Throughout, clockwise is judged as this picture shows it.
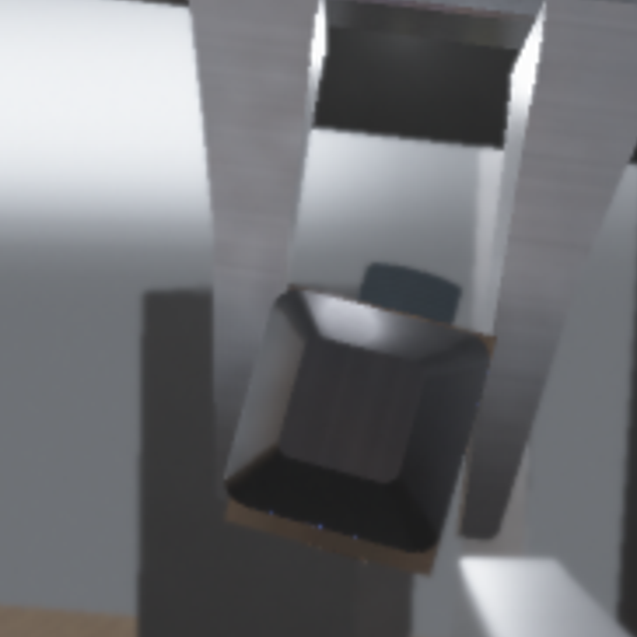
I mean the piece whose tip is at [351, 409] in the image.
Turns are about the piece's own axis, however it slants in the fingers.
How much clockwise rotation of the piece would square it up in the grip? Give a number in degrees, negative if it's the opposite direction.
-7
